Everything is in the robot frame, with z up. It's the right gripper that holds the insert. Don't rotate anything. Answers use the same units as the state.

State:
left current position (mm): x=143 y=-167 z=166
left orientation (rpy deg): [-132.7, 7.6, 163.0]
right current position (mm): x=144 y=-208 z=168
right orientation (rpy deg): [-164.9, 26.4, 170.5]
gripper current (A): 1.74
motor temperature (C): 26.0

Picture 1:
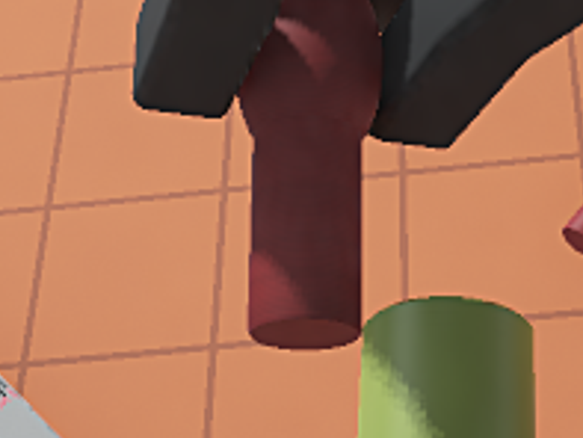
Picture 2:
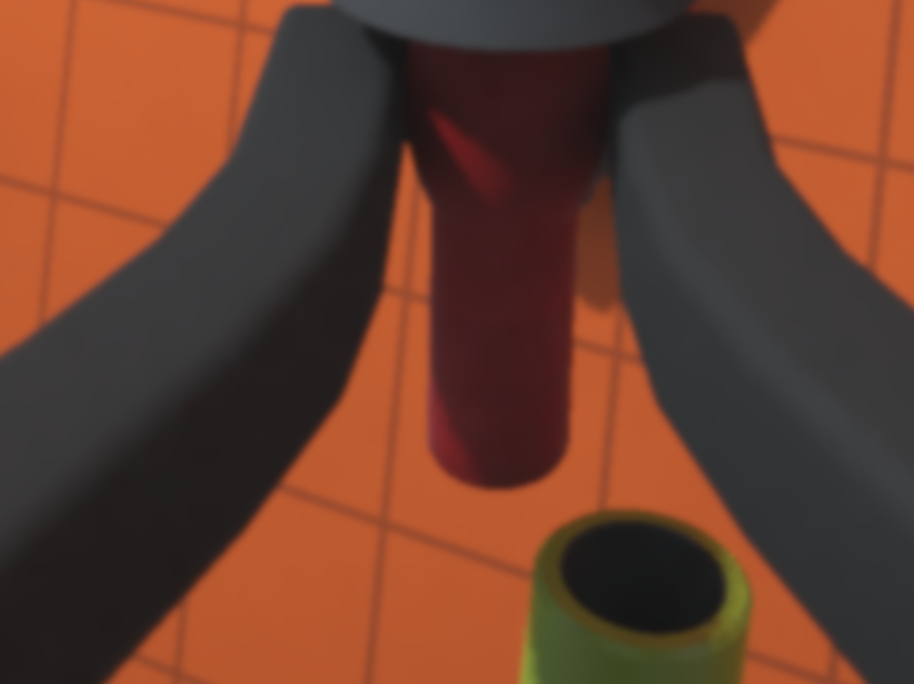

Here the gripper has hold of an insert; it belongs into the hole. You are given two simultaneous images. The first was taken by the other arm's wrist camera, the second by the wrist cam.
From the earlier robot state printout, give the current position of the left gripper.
x=143 y=-167 z=166
